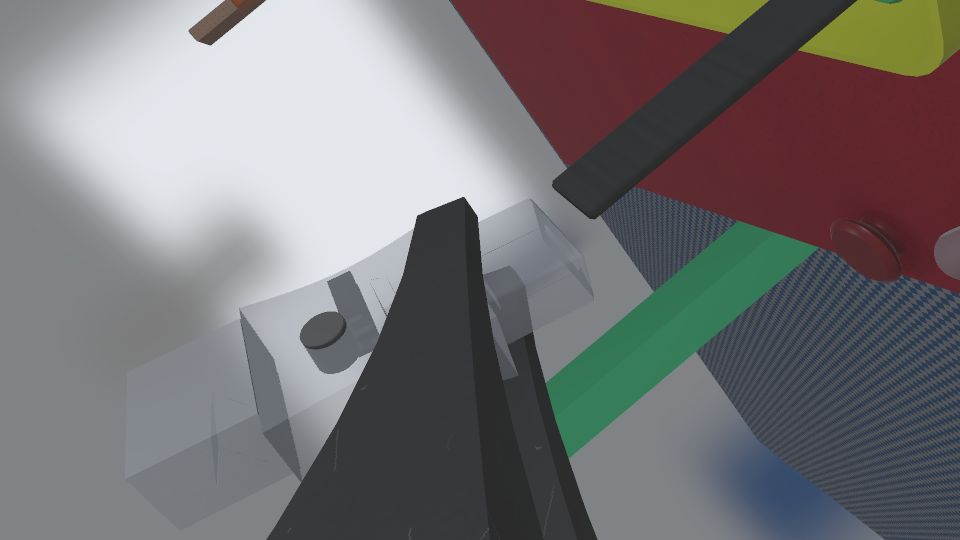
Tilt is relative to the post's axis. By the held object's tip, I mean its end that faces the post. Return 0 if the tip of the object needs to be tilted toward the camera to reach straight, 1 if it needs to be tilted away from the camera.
0

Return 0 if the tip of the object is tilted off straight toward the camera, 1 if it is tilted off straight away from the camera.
1

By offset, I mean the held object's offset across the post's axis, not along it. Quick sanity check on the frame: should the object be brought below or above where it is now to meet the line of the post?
Above

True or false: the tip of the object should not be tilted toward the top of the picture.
False

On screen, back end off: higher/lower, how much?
Higher, 13°

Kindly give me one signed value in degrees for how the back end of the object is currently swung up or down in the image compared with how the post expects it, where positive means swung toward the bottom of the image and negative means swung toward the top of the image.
-13°
